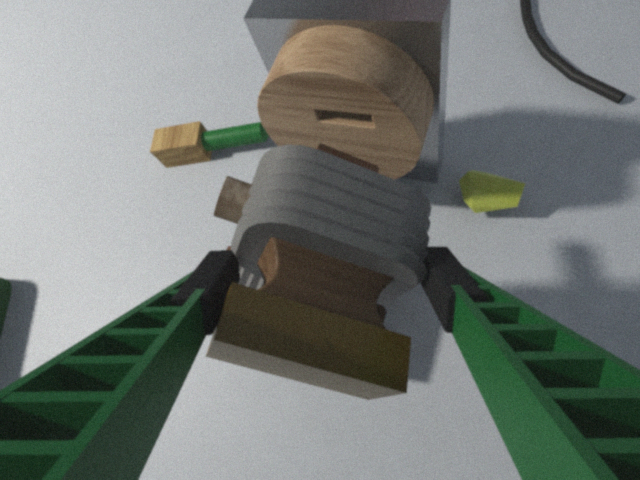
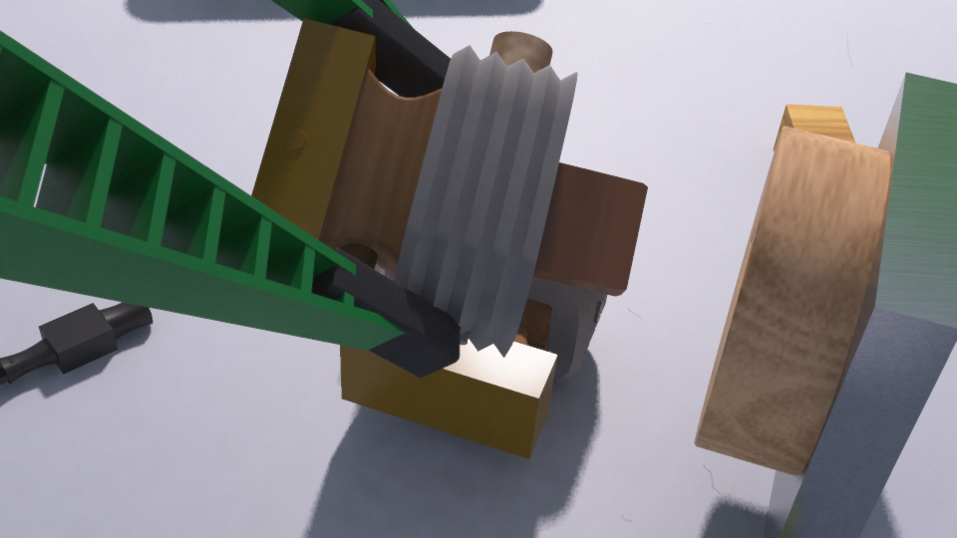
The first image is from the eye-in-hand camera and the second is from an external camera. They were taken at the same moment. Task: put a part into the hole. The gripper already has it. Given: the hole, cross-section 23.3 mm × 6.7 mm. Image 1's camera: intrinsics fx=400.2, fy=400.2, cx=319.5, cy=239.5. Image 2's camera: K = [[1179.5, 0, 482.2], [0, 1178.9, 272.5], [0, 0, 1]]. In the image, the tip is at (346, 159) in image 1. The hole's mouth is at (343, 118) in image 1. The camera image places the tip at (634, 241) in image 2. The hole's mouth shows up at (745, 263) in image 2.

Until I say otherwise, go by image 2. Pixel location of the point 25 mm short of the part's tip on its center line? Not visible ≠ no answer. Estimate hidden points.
(514, 211)
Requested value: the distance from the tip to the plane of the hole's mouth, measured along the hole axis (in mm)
22
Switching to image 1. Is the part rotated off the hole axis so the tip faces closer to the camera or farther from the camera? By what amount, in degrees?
11° farther
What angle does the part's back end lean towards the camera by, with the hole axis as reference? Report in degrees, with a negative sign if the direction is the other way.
+11
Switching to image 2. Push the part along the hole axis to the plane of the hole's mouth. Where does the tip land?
(744, 270)
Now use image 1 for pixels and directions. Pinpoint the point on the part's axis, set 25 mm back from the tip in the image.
(334, 218)
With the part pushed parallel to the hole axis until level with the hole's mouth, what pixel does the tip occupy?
(364, 109)
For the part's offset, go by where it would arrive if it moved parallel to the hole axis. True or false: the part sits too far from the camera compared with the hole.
False
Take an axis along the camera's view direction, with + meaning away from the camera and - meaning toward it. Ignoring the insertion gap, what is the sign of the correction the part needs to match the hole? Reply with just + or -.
+
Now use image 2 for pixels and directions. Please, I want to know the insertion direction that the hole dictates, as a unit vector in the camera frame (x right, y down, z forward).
[0.95, 0.26, -0.19]
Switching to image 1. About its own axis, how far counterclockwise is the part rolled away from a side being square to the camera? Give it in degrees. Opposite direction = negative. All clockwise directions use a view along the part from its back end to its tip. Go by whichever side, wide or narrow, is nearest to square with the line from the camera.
-15
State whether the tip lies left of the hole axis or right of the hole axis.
right
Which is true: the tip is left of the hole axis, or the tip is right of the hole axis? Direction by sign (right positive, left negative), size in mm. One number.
+6
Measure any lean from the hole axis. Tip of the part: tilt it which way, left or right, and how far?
6° to the right
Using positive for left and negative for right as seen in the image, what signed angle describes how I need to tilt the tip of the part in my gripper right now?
-6°
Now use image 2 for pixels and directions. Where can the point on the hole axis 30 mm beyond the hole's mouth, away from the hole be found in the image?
(605, 226)
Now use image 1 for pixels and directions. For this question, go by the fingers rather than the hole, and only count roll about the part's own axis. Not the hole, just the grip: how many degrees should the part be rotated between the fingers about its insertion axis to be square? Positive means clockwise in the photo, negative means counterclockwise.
-21°
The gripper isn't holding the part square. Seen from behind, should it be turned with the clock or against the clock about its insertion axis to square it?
It should be turned against the clock.
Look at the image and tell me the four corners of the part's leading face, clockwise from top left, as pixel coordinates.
(320, 143), (377, 165), (370, 175), (315, 153)
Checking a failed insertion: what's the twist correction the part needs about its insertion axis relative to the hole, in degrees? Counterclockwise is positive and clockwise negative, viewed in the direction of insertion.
32°
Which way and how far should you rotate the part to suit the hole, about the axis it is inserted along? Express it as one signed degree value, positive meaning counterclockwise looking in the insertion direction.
+32°
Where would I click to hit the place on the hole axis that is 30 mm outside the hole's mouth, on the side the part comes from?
(318, 183)
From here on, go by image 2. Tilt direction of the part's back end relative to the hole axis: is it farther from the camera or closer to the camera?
closer
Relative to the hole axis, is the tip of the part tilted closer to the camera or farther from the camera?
farther
